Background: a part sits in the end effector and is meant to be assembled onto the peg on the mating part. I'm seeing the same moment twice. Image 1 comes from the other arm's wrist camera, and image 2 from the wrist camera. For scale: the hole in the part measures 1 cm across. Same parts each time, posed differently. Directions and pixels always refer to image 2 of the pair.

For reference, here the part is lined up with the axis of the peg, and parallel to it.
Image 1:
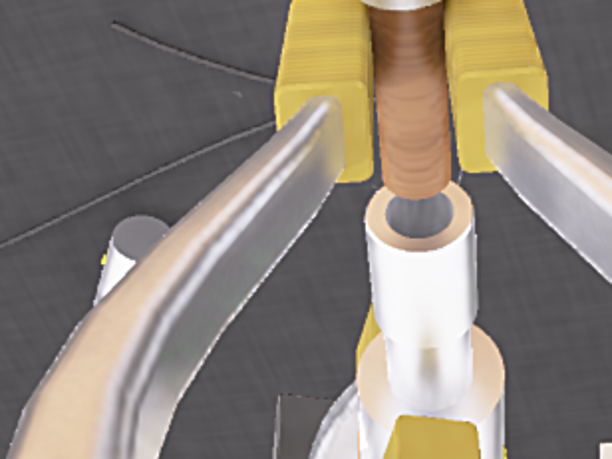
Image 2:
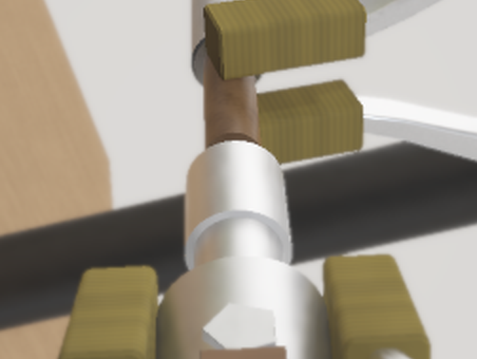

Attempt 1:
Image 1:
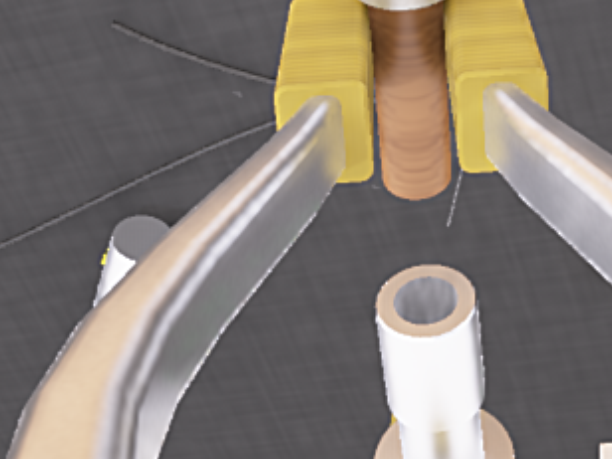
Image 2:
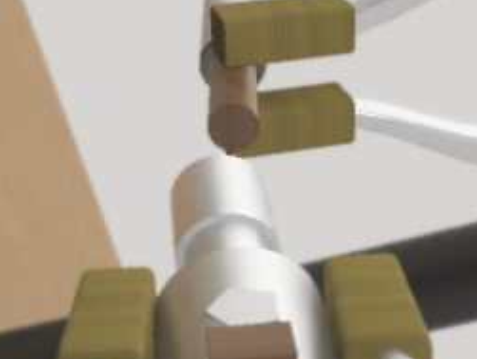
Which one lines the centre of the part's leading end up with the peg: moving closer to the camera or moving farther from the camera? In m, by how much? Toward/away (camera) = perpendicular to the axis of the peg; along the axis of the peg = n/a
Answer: 0.0002 m closer
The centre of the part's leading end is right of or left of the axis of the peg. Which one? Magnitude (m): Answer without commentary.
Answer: 0.0024 m left
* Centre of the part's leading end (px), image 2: [218, 197]

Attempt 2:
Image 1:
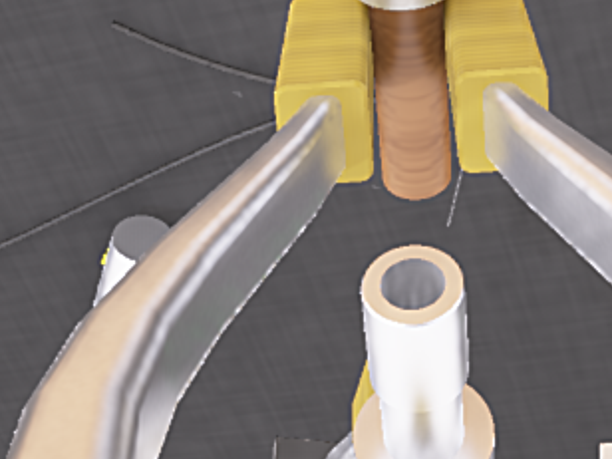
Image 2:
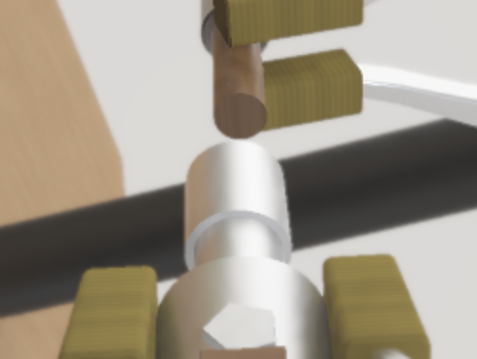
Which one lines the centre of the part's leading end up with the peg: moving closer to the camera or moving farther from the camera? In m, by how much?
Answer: 0.0017 m farther
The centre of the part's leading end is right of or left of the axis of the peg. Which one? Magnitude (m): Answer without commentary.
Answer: 0.0015 m left
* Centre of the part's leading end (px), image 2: [234, 181]

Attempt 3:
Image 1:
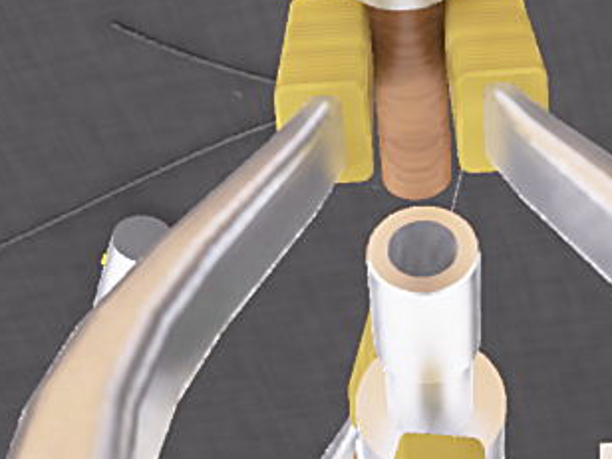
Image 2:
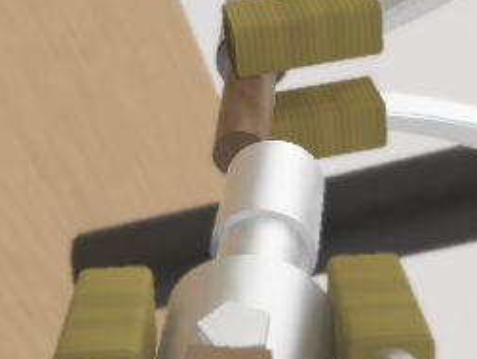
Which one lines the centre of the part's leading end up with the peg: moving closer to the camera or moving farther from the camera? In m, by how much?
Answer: 0.0010 m farther
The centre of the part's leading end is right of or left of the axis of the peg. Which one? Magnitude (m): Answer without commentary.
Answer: 0.0060 m right
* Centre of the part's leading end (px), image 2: [275, 181]

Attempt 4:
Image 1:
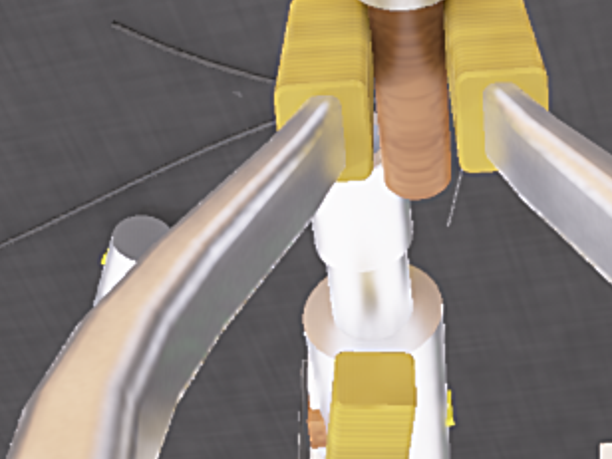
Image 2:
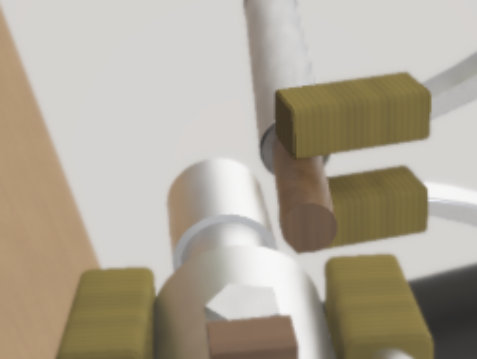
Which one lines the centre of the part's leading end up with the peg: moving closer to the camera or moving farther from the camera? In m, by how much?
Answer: 0.0104 m farther
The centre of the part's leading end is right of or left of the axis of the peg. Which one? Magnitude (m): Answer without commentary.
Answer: 0.0153 m left
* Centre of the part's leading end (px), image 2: [215, 201]

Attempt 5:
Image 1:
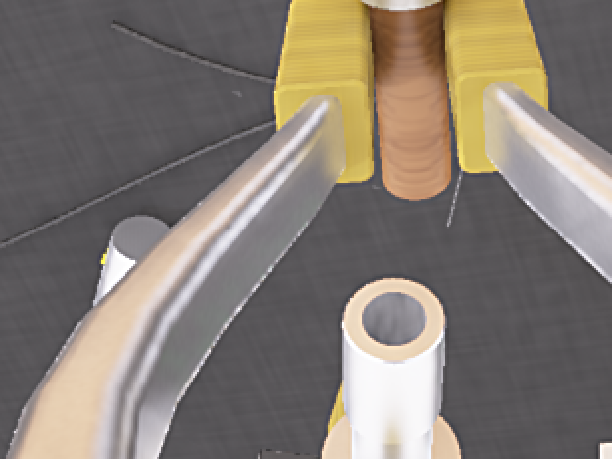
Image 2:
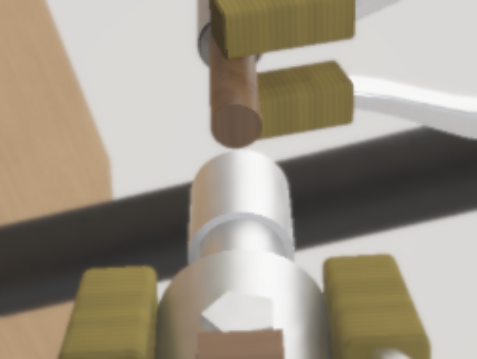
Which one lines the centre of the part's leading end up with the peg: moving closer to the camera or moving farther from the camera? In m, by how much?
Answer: 0.0050 m farther
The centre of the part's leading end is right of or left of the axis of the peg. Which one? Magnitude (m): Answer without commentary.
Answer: 0.0000 m
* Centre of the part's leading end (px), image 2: [239, 192]
